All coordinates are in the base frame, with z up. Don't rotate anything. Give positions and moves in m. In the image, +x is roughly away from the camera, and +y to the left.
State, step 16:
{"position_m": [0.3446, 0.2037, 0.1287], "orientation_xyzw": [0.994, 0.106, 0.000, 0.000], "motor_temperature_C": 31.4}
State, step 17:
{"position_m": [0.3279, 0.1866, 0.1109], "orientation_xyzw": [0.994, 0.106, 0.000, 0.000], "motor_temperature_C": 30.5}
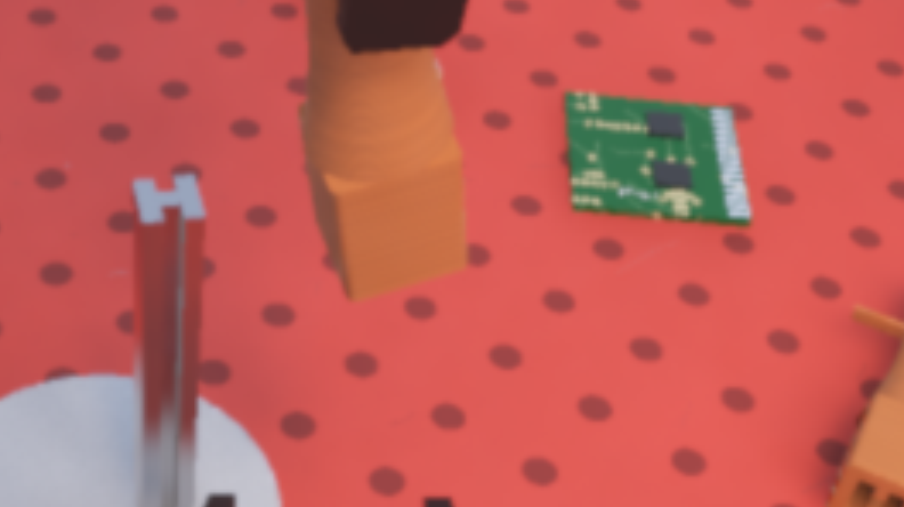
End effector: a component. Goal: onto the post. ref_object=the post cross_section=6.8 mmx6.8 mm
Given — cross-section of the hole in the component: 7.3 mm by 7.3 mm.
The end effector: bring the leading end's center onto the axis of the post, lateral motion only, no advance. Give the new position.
[0.3431, 0.2087, 0.1109]
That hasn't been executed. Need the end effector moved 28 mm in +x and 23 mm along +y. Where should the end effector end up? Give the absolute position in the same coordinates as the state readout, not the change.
[0.3559, 0.2096, 0.1109]
